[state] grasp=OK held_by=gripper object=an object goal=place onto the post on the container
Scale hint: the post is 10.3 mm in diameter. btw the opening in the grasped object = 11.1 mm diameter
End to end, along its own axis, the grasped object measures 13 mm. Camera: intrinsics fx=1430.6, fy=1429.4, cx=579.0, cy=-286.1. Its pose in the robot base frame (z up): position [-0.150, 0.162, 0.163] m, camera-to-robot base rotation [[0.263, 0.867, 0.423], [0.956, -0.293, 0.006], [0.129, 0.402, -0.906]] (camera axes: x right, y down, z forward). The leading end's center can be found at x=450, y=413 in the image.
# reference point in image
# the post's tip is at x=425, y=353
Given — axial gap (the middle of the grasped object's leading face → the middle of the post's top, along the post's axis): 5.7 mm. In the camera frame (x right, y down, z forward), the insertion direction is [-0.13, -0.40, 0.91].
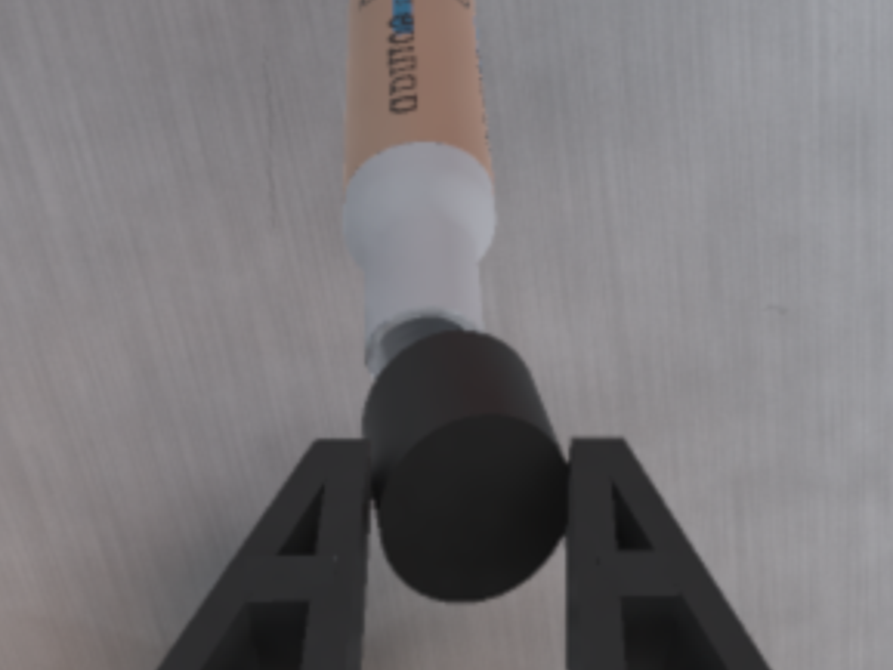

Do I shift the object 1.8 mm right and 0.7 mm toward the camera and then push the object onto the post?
Not yet. That move goes the wrong way. Swing the object's tail end 7 degrees left and 19 degrees away from the camera, pivoting on its leading end. Shift the object 1.8 mm left and 0.7 mm toward the camera. Then guide it straight on.
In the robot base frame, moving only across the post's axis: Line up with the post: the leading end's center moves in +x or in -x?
-x
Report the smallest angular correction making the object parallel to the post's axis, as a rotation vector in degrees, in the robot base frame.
[12, 16, 0]
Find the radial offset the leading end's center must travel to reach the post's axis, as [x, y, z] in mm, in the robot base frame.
[-1.2, -1.6, 0.0]
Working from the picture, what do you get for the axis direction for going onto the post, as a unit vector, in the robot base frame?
[0.00, 0.00, -1.00]
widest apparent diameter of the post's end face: 121 px
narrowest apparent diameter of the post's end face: 87 px
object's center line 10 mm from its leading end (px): x=470, y=486
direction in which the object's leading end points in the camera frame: [-0.24, -0.08, 0.97]
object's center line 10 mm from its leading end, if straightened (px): x=456, y=524
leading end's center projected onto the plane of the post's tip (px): x=446, y=357
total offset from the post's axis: 2.0 mm
